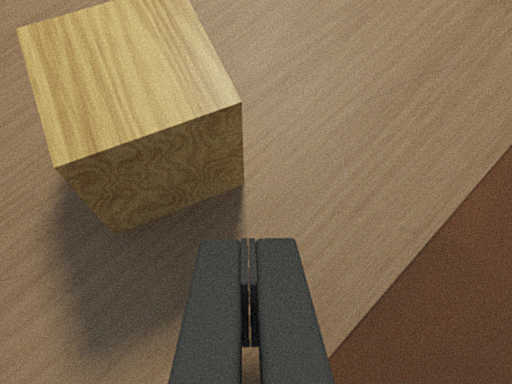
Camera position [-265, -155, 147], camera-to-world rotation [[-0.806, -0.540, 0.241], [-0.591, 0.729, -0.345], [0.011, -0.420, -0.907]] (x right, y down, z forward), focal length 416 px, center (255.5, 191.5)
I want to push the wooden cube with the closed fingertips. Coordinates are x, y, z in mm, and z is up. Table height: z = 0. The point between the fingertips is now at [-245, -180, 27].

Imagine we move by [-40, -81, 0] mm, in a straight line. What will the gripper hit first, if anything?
Nothing
